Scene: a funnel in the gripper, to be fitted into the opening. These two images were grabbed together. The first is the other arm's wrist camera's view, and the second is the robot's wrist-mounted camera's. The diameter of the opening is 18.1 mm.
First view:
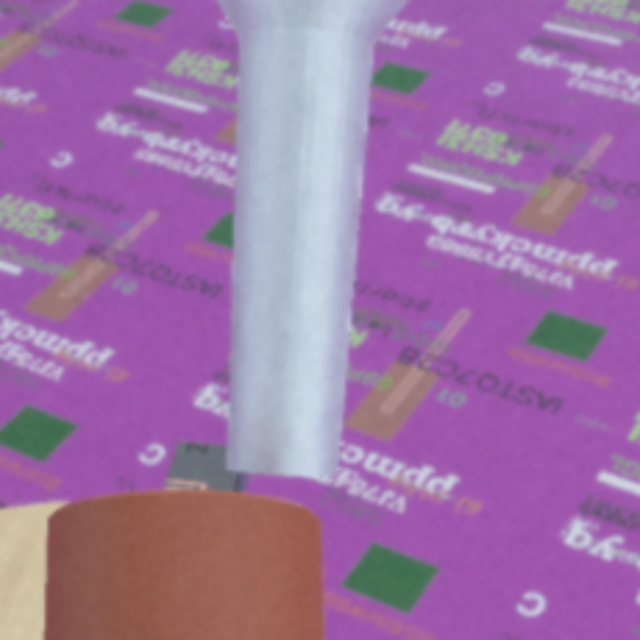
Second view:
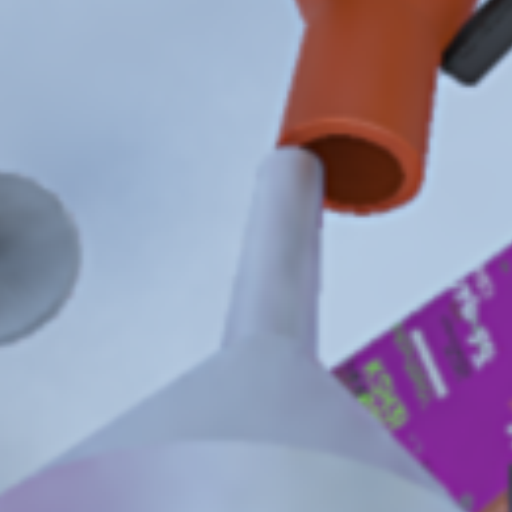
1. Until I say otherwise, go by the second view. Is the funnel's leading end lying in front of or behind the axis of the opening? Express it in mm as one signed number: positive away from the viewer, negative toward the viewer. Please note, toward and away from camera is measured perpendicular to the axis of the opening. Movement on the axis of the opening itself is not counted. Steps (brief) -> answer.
The second view: tip at [290, 173], opening at [348, 171]
The first view: tip at [282, 473], opening at [184, 519]
Let g be the gap along the axis, d the offset away from the second view's camera, and s the offset to the right in the second view
s ≈ -8.7 mm
In the second view it looks 1.9 mm out along the axis: 0.79 g + 0.61 d + 0.02 s = 1.9
In the first view it looks 4.2 mm out along the axis: 0.98 g - 0.18 d + 0.1 s = 4.2
Solving: g = 4.7 mm, d = -2.7 mm
=> -2.7
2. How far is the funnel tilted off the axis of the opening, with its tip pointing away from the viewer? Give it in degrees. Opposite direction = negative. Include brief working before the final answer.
If it were straight, the funnel would be seen about 53° from end-on
It's seen about 38° from end-on
Its back end leans 53 - 38 = 15° toward the viewer, so its tip points away from the viewer
=> 15
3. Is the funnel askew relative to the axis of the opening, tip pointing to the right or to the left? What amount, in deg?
4° left
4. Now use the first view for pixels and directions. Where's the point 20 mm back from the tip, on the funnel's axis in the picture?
[294, 254]
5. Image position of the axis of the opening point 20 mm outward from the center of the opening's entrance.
[184, 305]
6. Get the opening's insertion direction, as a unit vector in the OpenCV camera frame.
[-0.01, 0.92, -0.39]
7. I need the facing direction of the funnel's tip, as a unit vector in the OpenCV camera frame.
[-0.07, 0.99, -0.13]
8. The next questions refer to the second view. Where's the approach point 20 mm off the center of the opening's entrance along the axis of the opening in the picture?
[328, 276]
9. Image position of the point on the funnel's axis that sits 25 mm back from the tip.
[277, 285]
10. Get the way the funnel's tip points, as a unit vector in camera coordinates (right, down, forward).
[-0.03, -0.60, 0.80]
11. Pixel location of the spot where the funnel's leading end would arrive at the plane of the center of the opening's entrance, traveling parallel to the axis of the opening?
[296, 150]
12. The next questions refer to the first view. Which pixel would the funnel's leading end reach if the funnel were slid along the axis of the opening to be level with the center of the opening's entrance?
[283, 524]
